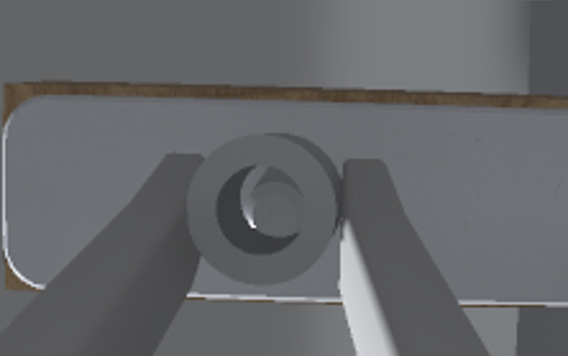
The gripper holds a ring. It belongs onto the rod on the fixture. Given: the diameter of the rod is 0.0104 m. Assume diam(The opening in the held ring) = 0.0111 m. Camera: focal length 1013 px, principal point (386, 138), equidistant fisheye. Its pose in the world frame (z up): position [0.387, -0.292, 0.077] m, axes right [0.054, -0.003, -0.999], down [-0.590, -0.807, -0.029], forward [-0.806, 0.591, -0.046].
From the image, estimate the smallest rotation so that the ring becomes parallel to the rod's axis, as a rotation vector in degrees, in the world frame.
[2, 2, -3]
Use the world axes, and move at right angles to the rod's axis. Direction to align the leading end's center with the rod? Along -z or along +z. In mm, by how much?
1.3 mm +z
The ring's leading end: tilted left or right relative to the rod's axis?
right
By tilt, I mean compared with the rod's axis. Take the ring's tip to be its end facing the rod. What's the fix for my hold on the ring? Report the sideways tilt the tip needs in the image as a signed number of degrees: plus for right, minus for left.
-3°
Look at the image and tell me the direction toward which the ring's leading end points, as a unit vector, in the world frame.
[-0.80, 0.60, -0.05]
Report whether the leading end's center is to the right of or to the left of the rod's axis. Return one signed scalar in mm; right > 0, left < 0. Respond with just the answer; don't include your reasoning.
1.4
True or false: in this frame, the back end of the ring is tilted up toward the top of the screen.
True
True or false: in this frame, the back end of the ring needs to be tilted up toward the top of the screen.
False
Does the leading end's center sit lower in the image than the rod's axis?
no
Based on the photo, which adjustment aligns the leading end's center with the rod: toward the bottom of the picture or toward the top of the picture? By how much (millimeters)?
4.4 mm down
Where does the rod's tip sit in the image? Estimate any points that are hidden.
(274, 216)
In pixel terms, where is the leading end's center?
(278, 198)
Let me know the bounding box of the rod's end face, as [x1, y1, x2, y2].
[252, 194, 296, 238]
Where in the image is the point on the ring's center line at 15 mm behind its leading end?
(265, 206)
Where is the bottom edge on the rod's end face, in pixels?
(274, 238)
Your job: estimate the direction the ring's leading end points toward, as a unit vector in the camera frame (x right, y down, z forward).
[0.00, -0.01, 1.00]
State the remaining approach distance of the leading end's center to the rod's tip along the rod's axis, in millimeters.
Unclear when looking along the axis: roughly 7 to 23 mm. A side view would settle it.
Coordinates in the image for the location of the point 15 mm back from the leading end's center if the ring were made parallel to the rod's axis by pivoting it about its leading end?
(271, 213)
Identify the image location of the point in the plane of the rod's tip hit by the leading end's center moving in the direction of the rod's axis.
(283, 188)
